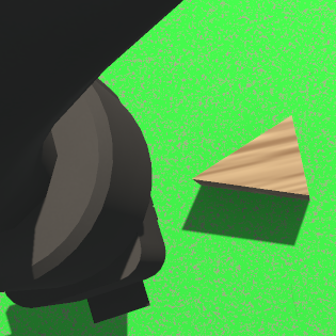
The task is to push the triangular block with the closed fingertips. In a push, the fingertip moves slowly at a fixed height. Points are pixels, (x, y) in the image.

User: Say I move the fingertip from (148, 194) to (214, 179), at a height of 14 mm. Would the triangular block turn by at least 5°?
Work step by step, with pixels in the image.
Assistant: In the image, it goes mostly right.
The center of mass is at (266, 166).
The push's line passes through the center of mass.
Pushing right, through the center of mass, slides it with almost no turn.
Answer: No.
